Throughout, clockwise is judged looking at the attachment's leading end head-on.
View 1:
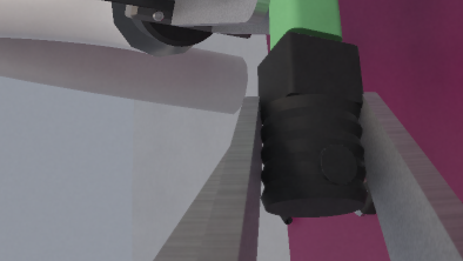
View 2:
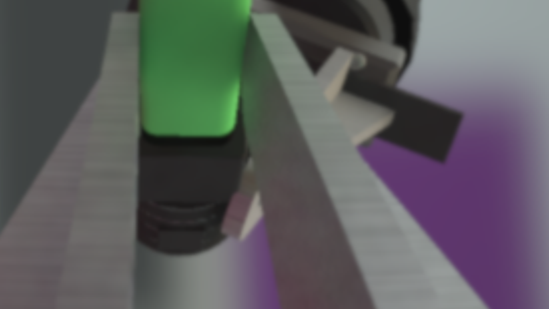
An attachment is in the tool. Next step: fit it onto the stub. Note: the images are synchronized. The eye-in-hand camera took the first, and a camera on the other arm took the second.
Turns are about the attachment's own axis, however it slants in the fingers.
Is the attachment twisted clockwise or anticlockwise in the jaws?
Anticlockwise
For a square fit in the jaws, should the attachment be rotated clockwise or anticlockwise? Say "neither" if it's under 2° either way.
Clockwise
